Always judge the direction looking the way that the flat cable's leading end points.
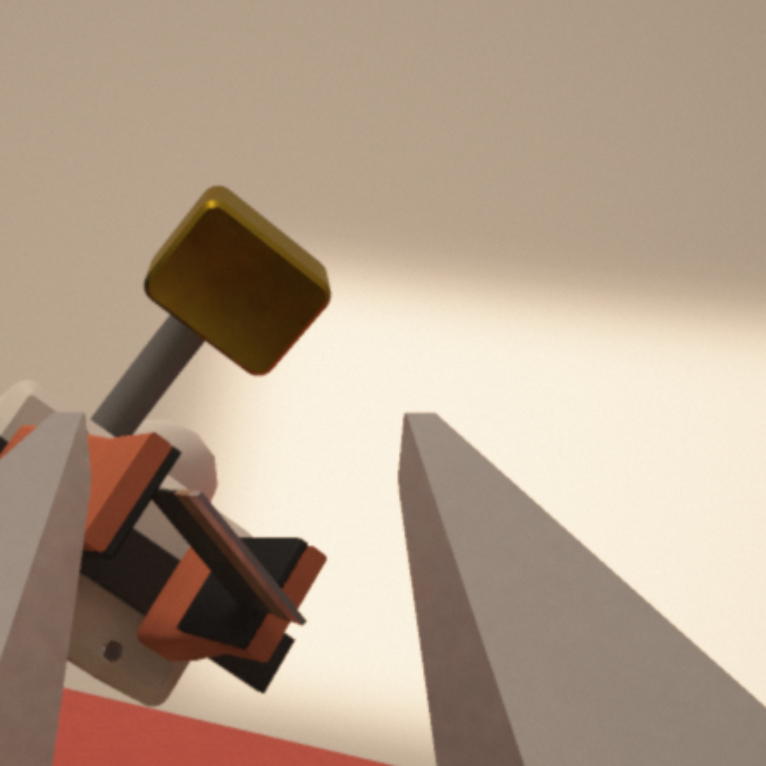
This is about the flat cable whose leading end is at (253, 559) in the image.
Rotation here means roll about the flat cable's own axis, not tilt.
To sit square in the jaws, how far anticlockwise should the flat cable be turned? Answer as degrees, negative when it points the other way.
-15

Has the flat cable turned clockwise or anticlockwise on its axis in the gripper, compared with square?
anticlockwise
